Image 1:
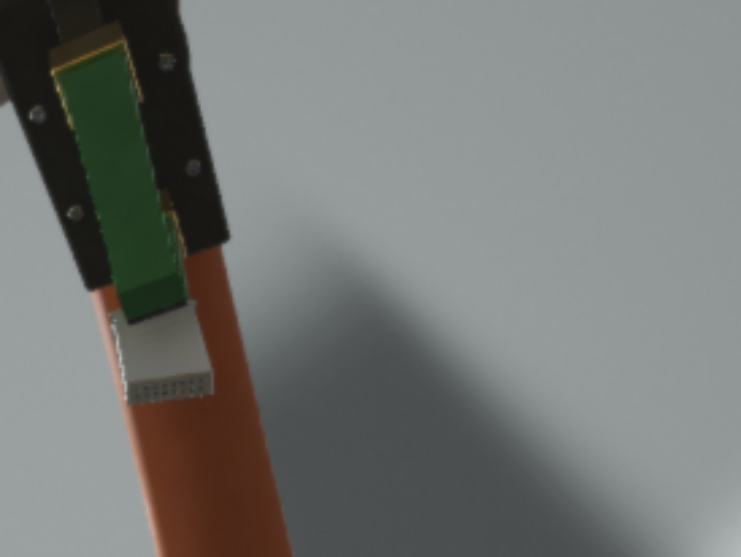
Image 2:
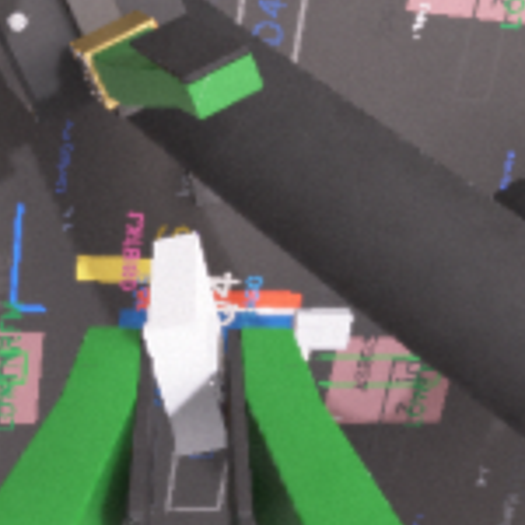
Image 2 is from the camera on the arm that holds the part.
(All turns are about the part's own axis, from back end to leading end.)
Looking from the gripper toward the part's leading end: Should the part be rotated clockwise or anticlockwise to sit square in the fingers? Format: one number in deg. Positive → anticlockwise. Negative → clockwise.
-13.4
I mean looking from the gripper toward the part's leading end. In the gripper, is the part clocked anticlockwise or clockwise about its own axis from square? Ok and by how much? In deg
anticlockwise, 13.4°
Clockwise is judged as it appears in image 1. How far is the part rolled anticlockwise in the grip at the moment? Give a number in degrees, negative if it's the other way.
-13.4
